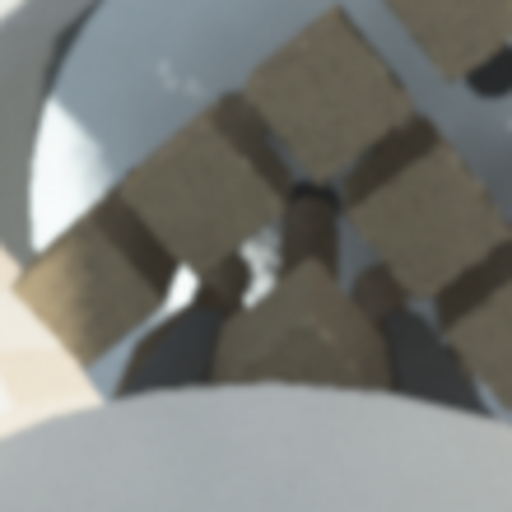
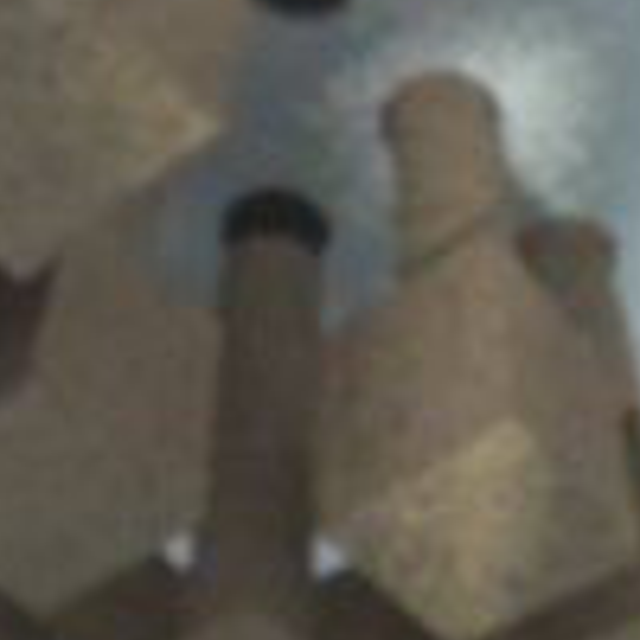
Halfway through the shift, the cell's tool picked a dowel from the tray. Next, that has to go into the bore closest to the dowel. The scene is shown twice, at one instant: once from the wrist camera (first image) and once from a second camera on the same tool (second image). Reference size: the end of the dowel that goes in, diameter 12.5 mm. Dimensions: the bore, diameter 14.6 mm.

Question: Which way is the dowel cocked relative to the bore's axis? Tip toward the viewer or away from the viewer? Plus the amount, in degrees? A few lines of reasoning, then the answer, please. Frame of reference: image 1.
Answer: If it were straight, the dowel would be seen about 16° from end-on
It's seen about 16° from end-on
Its rear end leans 16 - 16 = 0°
So: 0°
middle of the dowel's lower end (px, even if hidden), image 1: [310, 223]
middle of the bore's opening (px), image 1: [310, 208]
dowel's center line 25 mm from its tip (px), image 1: [308, 259]
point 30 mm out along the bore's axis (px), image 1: [308, 248]
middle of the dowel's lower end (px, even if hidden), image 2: [271, 273]
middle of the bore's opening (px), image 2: [275, 234]
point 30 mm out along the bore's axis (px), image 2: [264, 388]
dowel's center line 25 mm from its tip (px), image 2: [262, 409]
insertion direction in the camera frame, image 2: [0.02, -0.71, 0.70]
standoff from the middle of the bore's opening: 9.5 mm
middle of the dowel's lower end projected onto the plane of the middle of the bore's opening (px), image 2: [274, 229]
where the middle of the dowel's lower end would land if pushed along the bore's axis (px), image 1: [311, 212]
